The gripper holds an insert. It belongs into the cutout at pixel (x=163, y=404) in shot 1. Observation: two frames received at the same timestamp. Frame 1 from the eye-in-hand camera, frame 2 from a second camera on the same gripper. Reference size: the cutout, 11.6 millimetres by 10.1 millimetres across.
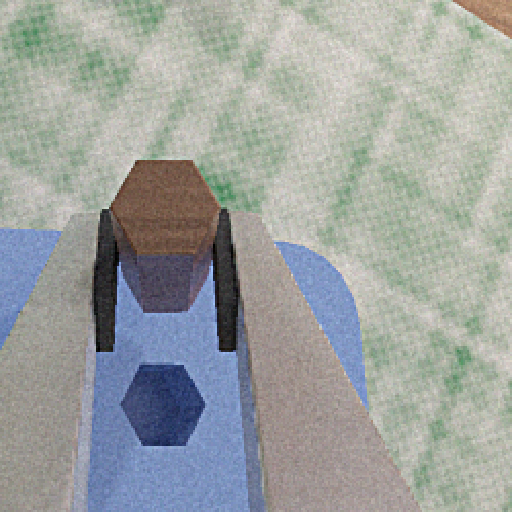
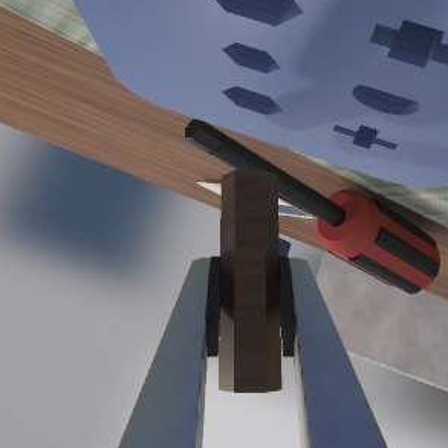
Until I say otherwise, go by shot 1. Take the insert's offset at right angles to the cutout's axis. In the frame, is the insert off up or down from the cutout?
up

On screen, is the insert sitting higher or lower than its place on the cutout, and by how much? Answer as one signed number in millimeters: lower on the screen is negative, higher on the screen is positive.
+14.7 mm

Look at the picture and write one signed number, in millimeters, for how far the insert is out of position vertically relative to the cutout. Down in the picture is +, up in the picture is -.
-14.7 mm

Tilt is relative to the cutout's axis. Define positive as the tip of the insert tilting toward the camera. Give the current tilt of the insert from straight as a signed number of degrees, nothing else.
-18

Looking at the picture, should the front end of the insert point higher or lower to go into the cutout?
higher

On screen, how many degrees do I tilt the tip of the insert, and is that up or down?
7°, up

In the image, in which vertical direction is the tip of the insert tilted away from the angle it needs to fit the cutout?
Down
